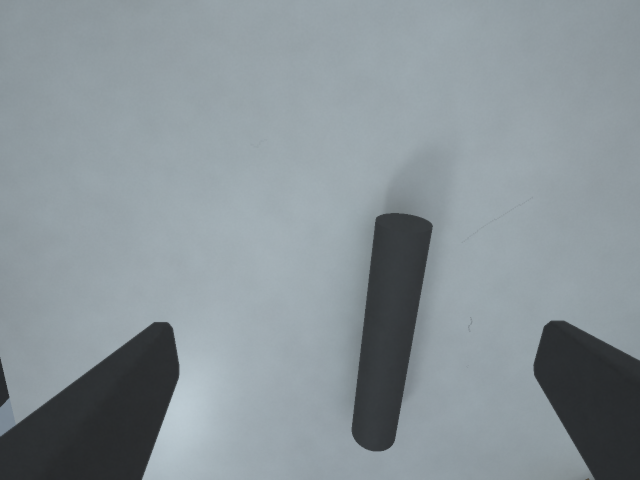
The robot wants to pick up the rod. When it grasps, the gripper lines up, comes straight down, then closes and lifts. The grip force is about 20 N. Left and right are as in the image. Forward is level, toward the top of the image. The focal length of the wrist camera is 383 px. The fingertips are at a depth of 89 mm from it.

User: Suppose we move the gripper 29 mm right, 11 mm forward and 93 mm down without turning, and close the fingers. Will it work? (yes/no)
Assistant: no

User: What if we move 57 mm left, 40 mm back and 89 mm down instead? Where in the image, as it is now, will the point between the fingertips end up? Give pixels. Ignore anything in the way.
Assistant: (217, 297)

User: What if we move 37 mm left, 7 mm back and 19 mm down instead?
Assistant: (221, 324)

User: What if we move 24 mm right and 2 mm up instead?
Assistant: (465, 351)

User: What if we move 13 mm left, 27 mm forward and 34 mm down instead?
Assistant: (302, 194)
